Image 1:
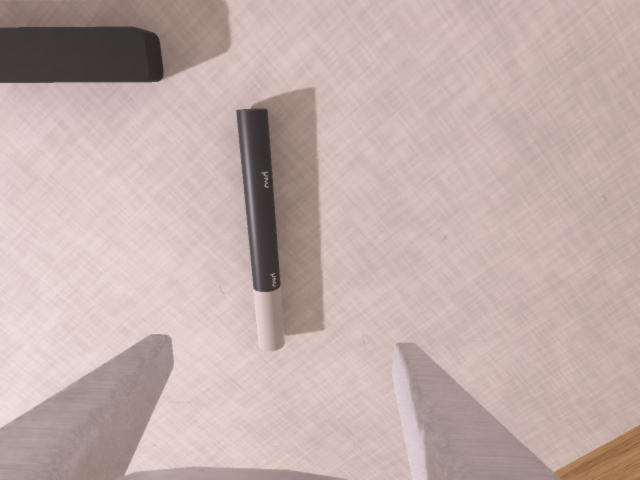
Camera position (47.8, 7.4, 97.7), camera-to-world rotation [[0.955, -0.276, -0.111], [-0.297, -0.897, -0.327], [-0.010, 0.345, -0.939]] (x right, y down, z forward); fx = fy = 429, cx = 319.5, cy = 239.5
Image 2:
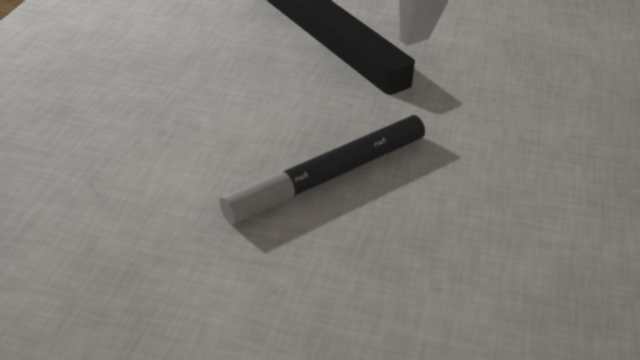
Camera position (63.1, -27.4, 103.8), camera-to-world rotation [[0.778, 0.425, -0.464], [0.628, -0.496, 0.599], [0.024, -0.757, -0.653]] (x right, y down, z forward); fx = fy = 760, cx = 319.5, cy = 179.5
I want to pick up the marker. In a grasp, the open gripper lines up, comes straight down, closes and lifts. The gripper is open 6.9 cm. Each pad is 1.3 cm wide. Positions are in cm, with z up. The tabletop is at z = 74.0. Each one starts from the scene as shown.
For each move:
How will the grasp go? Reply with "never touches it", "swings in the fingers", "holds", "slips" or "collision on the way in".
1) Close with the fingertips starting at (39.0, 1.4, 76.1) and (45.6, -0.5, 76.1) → never touches it
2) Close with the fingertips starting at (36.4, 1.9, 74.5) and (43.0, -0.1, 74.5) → holds
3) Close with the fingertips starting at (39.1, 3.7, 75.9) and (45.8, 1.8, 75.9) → never touches it
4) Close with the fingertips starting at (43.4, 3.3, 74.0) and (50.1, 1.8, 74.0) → collision on the way in
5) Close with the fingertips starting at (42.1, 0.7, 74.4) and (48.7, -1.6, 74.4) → collision on the way in
